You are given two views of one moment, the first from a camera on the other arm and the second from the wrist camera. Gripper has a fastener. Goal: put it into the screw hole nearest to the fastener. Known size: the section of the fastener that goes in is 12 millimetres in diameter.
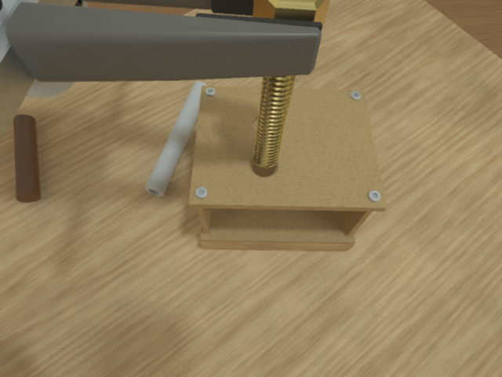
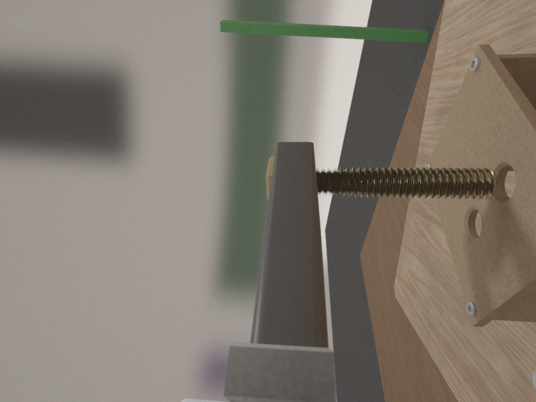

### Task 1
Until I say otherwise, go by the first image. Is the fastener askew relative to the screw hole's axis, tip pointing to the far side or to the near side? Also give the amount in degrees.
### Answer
Near side, 2°
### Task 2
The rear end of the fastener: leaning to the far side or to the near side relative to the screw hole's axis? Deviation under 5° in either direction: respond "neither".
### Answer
neither
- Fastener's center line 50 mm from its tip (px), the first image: (279, 76)
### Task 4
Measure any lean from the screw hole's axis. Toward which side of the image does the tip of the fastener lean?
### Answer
Left
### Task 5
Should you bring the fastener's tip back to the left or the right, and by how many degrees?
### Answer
The right, 2°
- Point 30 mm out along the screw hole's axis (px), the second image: (415, 181)
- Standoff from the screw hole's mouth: 4.0 mm
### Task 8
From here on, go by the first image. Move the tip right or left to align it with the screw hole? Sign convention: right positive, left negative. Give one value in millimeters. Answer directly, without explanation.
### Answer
-0.4
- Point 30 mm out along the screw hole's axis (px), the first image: (268, 126)
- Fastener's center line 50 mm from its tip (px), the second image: (348, 182)
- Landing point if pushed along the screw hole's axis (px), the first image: (264, 162)
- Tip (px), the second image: (488, 183)
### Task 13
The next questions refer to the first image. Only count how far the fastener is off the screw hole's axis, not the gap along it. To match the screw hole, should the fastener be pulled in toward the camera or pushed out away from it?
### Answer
Pulled in
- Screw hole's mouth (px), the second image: (502, 182)
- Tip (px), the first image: (265, 158)
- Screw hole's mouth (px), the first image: (263, 165)
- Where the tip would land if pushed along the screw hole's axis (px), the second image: (500, 183)
